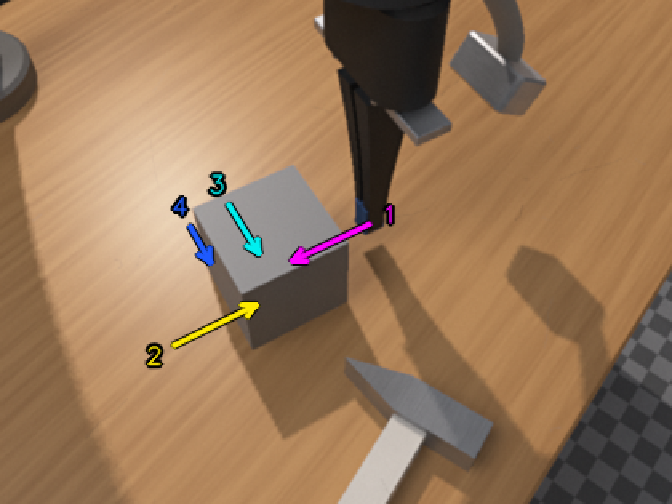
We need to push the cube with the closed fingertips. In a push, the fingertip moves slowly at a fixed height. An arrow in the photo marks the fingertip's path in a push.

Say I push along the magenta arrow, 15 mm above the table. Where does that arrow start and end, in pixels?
From (369, 224) to (292, 260)

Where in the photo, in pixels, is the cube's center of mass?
(273, 257)

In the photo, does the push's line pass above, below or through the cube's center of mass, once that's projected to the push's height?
Through it

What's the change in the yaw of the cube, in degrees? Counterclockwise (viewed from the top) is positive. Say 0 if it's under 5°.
0
